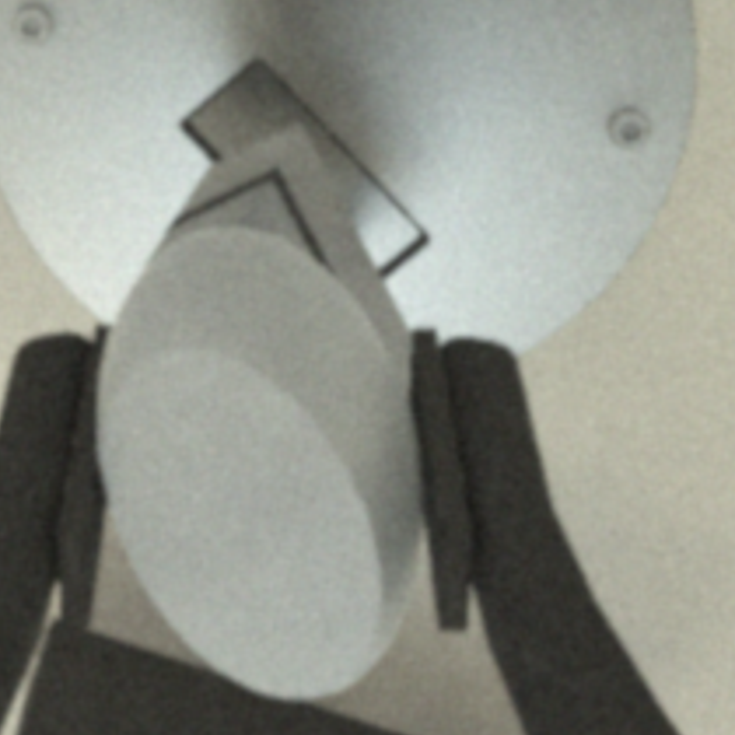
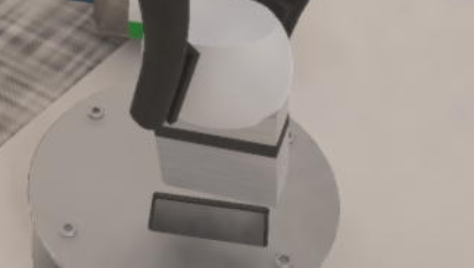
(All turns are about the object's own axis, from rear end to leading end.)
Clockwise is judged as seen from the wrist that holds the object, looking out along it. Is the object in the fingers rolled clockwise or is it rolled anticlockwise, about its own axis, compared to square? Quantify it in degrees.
Anticlockwise, 29°

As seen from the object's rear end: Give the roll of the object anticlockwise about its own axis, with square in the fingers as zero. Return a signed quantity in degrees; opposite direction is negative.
29

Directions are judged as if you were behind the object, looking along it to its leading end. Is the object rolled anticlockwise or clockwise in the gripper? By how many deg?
Anticlockwise, 29°

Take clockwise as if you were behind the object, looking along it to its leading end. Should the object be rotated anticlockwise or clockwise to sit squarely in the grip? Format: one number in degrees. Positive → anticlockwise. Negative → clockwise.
-29
